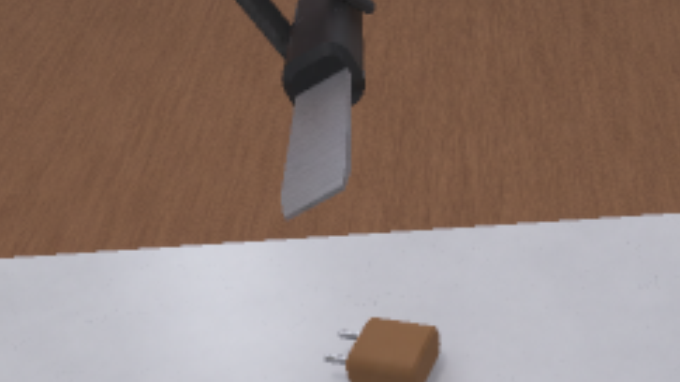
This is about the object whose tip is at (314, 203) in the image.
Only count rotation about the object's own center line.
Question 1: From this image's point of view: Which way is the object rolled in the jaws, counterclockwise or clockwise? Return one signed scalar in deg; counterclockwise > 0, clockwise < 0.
-14
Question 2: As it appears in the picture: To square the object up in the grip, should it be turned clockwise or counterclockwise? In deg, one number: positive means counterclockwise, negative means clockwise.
14
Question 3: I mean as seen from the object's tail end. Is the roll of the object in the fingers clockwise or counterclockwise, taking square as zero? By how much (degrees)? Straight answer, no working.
14 degrees counterclockwise
